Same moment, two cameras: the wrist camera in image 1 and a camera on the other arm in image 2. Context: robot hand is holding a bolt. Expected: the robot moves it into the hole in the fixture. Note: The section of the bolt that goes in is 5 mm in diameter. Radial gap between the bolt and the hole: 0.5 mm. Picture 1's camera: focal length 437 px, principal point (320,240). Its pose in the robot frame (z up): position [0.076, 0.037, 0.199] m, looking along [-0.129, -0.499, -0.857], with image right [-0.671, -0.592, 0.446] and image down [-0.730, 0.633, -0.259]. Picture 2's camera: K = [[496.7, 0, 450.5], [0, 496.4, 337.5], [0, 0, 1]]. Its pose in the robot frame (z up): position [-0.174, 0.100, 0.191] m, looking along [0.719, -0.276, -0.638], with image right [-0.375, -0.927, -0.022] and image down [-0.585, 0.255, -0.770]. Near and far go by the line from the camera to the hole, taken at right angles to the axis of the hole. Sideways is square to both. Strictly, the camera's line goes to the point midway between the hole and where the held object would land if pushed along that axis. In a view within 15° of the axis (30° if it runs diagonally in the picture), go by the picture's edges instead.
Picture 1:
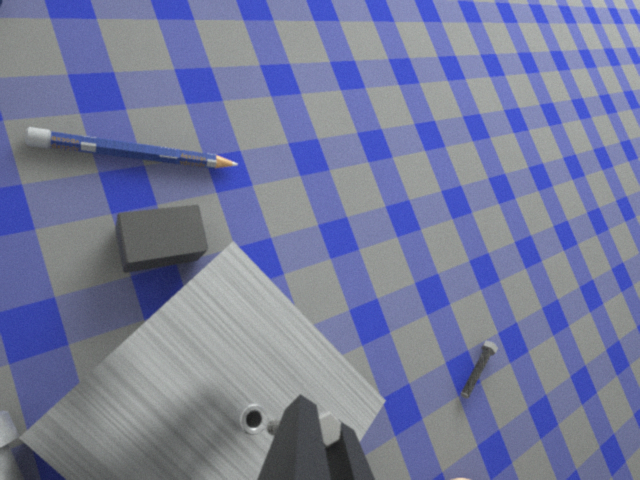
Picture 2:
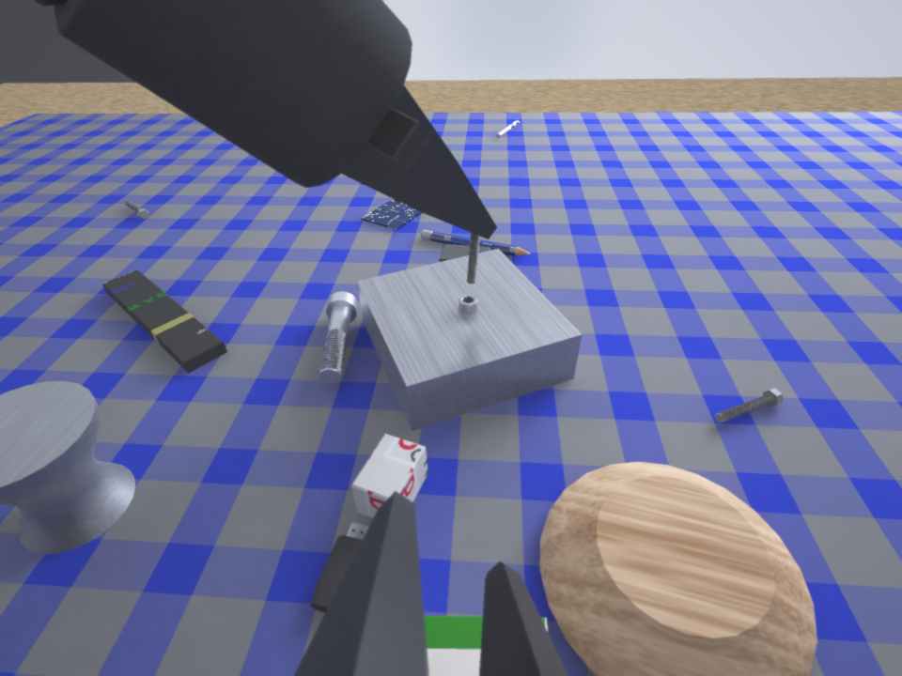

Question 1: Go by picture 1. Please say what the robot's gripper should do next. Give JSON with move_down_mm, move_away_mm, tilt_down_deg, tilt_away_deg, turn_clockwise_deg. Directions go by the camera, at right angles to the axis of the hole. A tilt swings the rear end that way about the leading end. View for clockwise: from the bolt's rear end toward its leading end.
{"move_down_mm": -0.6, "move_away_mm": -2.7, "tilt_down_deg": 5, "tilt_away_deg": -1, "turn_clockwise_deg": 0}
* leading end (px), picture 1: (272,427)
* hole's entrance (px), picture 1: (254,419)
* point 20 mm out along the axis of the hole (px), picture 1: (274,425)
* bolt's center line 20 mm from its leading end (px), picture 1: (299,428)
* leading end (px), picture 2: (471,281)
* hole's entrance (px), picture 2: (468,299)
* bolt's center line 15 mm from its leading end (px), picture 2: (473,255)
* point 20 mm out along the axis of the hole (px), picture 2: (468,267)
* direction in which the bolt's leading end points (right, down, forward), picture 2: [-0.05, 0.80, 0.59]
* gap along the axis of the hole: 12.6 mm
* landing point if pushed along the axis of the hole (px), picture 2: (471,301)
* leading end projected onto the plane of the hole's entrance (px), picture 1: (260,423)
